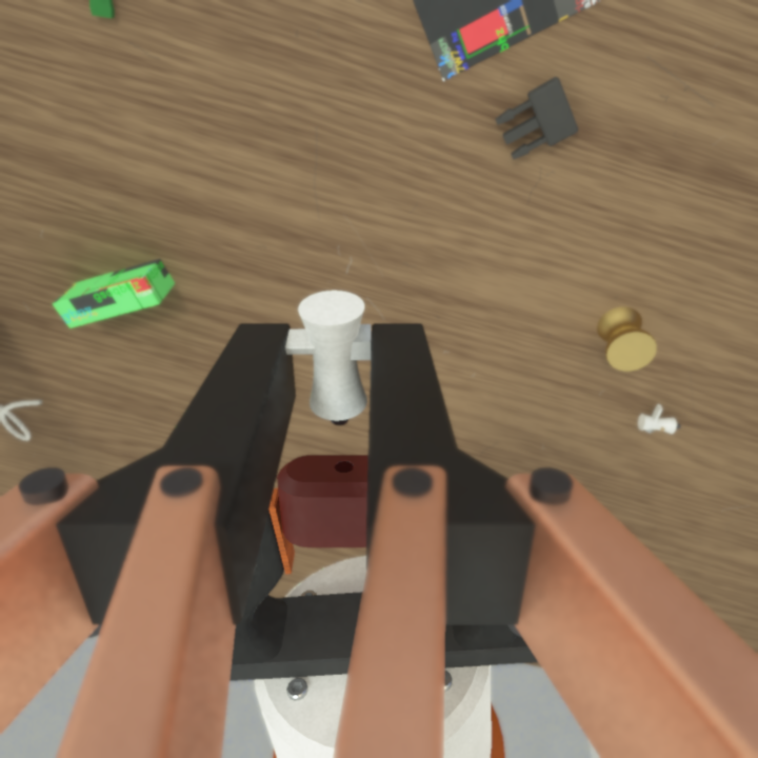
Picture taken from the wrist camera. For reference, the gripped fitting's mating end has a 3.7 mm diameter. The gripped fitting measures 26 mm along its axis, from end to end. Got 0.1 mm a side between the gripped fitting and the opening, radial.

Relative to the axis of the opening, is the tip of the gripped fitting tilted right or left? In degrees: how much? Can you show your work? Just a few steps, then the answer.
Tip at (339, 419)
20 mm back along its center line: (333, 336)
If it were straight, that would be at (336, 328)
The difference has a component of 2.7 px left
At about 5.55 px/mm, that's 2.7 / 5.55 = 0.5 mm
Its back end leans asin(0.5 / 20) = 1° that way, so its tip points right
Answer: 1° right

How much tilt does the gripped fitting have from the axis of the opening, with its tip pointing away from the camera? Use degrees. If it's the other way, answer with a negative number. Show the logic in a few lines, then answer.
Tip at (339, 419)
20 mm back along its center line: (333, 336)
If it were straight, that would be at (336, 328)
The difference has a component of 7.0 px closer to the camera
At about 2.36 px/mm, that's 7.0 / 2.36 = 3.0 mm
Its back end leans asin(3.0 / 20) = 9° that way, so its tip points farther from the camera
Answer: 9
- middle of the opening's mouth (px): (344, 466)
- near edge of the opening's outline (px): (344, 472)
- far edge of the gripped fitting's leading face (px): (339, 413)
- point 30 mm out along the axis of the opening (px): (339, 336)
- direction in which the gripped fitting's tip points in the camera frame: [0.01, 0.78, 0.62]
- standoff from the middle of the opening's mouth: 11.1 mm
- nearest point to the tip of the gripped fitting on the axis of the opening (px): (342, 422)
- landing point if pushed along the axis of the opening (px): (341, 464)
